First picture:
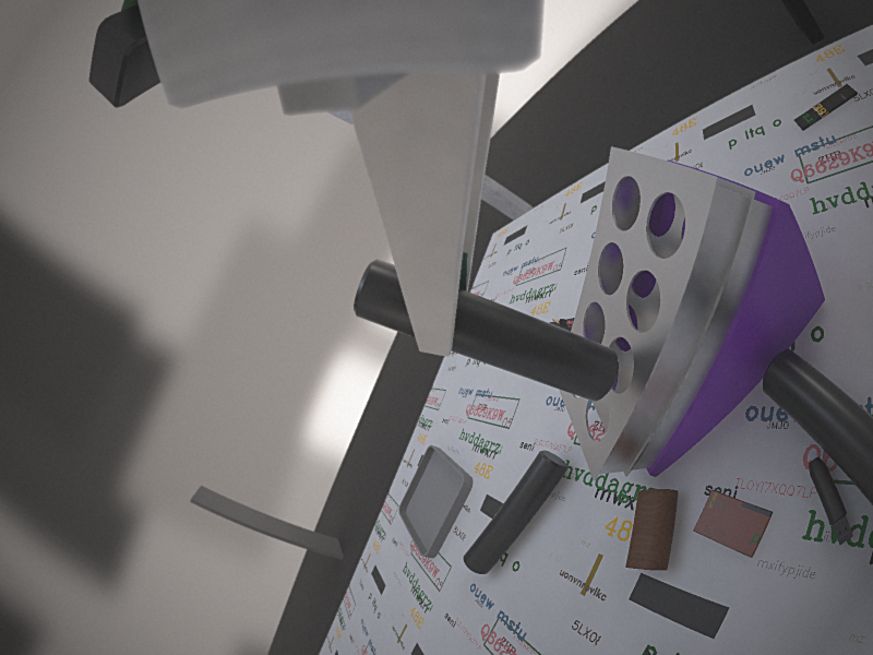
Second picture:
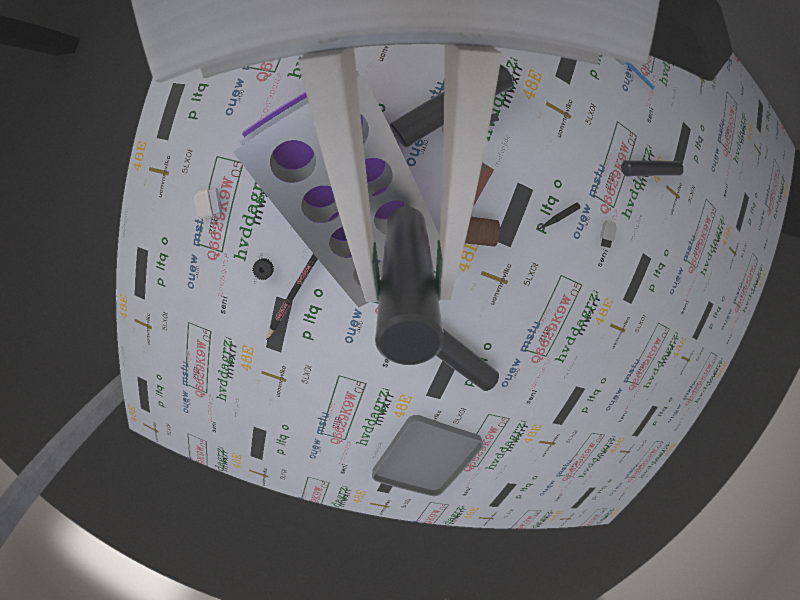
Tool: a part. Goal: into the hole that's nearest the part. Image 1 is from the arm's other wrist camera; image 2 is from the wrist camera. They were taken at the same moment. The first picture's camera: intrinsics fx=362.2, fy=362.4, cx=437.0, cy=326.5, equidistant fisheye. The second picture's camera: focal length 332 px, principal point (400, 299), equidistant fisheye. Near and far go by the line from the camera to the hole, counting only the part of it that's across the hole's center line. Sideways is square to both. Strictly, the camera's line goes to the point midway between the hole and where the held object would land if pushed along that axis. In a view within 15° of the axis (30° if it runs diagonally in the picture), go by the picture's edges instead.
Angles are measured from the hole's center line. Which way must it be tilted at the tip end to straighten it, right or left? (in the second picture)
left
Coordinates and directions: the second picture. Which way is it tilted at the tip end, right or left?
right
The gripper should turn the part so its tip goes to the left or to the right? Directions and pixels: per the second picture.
So the tip goes to the left.
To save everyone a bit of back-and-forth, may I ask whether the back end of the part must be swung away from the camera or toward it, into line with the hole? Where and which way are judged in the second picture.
Away
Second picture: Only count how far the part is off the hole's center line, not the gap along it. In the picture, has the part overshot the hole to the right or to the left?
It has overshot to the right.
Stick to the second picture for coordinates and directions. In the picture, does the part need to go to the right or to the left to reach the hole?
It needs to go to the left.
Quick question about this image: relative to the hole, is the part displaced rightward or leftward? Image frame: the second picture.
It's displaced rightward.
